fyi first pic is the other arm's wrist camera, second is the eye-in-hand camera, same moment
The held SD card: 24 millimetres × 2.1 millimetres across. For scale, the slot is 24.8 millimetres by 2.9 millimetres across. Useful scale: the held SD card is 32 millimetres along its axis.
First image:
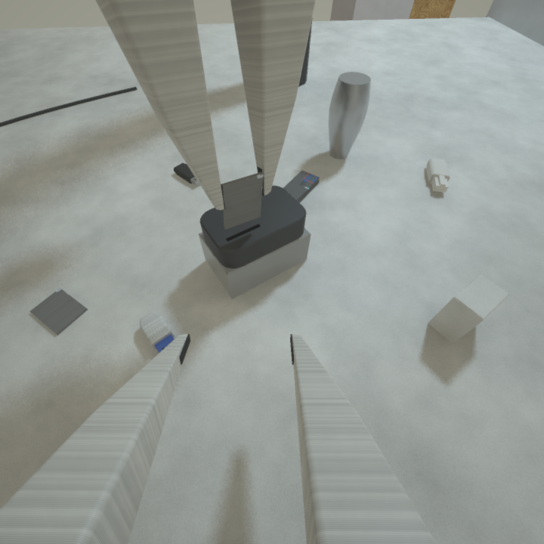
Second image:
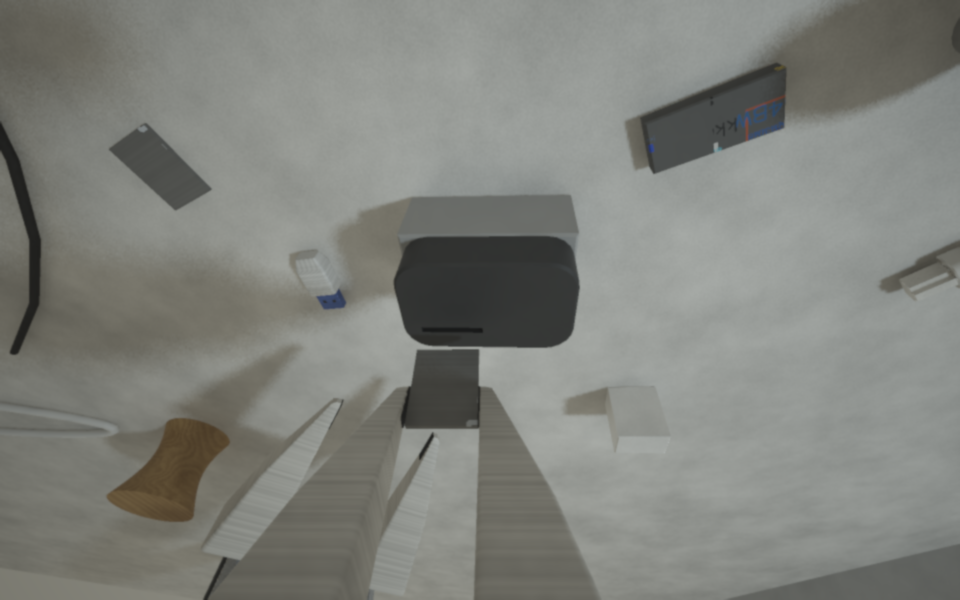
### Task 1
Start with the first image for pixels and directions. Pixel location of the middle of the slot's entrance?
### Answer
(243, 232)
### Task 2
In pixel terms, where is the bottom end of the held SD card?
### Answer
(242, 222)
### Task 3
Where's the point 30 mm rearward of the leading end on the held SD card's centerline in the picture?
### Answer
(242, 181)
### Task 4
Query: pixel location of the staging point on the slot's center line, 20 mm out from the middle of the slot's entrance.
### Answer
(241, 208)
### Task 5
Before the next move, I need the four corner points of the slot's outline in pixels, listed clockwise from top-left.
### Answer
(225, 238), (258, 223), (260, 226), (227, 241)
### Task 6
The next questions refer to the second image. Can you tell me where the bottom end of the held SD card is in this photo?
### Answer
(448, 350)
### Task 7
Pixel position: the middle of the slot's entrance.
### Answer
(452, 330)
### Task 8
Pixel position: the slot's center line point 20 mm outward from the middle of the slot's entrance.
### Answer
(445, 369)
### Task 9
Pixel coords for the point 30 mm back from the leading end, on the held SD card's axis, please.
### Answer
(441, 422)
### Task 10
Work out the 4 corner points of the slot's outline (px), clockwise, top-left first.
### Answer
(421, 327), (482, 327), (482, 332), (422, 332)
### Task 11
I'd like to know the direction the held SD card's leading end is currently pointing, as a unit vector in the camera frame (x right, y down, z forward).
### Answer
[0.01, -0.70, 0.71]
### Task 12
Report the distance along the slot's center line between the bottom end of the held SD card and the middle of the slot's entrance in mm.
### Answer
10.0 mm
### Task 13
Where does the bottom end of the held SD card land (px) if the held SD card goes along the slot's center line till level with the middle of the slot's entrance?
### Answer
(451, 331)
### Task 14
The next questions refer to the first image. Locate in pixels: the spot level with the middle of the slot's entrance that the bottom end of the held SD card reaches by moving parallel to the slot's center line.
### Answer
(243, 233)
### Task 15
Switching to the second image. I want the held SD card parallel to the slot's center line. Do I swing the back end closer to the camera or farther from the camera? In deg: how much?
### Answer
closer, 2°
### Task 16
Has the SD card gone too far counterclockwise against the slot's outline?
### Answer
No
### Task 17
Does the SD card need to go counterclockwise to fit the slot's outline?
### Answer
Yes
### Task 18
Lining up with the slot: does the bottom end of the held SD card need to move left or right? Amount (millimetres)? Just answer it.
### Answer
right, 0.2 mm
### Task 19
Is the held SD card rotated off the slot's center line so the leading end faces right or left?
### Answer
left
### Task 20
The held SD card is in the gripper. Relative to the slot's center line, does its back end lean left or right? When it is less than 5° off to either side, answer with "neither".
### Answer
neither
